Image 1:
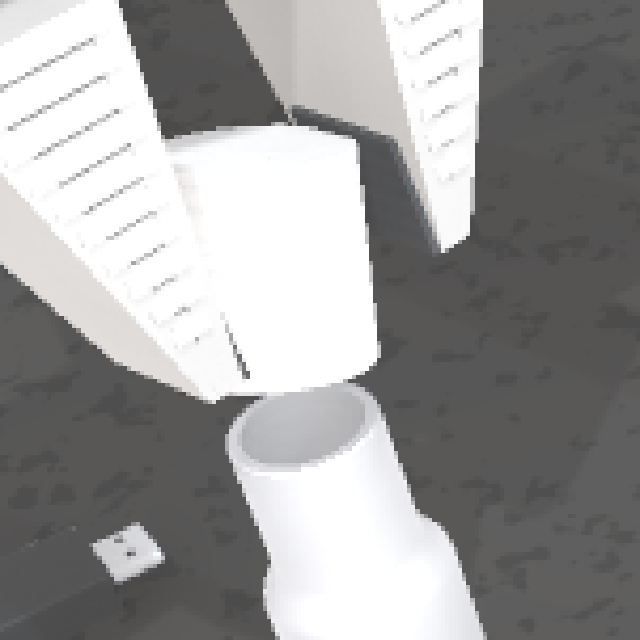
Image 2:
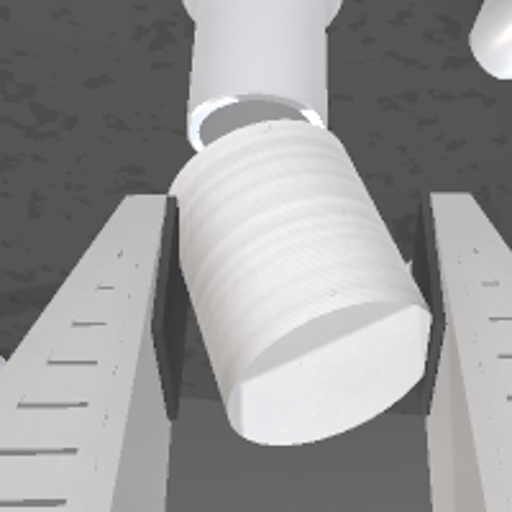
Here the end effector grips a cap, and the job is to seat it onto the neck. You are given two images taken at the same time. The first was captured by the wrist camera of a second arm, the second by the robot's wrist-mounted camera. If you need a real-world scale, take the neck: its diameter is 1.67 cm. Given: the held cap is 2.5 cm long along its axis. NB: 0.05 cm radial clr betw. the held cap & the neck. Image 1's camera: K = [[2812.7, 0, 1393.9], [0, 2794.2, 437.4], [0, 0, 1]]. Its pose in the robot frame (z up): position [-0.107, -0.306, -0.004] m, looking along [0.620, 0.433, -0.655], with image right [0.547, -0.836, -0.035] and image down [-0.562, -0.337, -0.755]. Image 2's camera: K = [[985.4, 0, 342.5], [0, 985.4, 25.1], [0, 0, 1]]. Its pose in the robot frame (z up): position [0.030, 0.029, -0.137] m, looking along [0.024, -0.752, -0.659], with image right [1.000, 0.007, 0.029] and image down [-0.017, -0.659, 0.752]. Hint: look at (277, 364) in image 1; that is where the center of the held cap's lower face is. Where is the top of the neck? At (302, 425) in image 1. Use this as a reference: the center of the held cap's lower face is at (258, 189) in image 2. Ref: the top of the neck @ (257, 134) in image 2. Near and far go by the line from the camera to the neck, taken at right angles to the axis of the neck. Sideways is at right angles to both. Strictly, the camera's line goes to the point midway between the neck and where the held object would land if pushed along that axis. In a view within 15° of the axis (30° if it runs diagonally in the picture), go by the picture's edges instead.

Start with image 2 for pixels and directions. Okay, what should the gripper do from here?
Tilt the cap's tail end 19° left and 11° away from the camera, pivoting on its leading end. Shift the cap 0.0011 m away from the camera. Then guide it straight on.
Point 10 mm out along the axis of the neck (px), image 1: (276, 356)
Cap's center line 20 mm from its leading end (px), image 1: (256, 189)
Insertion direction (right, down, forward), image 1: [0.03, 0.76, 0.65]
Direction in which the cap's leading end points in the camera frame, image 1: [-0.02, 0.94, 0.34]
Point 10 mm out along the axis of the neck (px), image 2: (254, 209)
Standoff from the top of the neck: 0.0081 m
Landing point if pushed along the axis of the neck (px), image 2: (260, 129)
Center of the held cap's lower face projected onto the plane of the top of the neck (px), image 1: (299, 420)

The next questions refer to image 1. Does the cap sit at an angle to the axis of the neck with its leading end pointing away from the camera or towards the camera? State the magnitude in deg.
Towards, 18°
